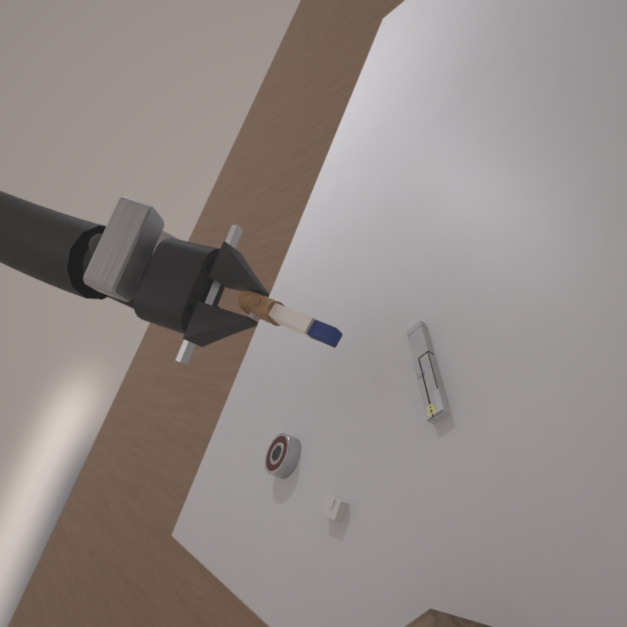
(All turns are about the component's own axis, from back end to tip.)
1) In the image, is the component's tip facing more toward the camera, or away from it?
Toward
